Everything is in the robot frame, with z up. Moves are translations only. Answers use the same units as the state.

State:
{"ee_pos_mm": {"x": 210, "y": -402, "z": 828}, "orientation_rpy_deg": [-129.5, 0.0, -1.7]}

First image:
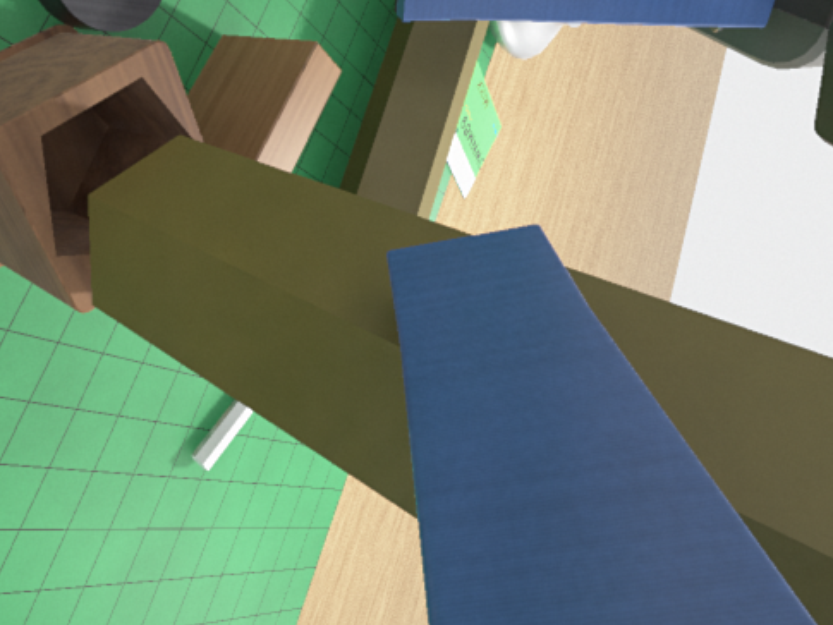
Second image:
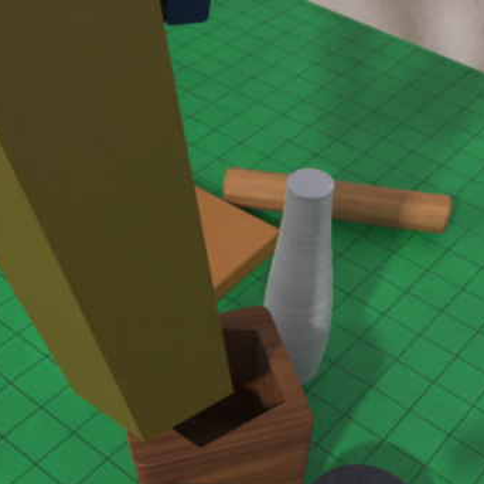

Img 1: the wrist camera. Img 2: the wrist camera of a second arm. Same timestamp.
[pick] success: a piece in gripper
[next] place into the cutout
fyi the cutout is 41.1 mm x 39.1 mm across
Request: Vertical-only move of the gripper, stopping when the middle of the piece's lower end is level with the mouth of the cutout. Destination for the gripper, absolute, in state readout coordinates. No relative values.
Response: {"x": 210, "y": -402, "z": 824}
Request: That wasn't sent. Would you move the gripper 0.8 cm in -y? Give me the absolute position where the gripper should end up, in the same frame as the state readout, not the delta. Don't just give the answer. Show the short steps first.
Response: Now at {"x": 210, "y": -402, "z": 828}
Move by {"x": 0, "y": -8, "z": 0}
x: 210 + 0 = 210
y: -402 - 8 = -410
z: 828 + 0 = 828
=> {"x": 210, "y": -410, "z": 828}
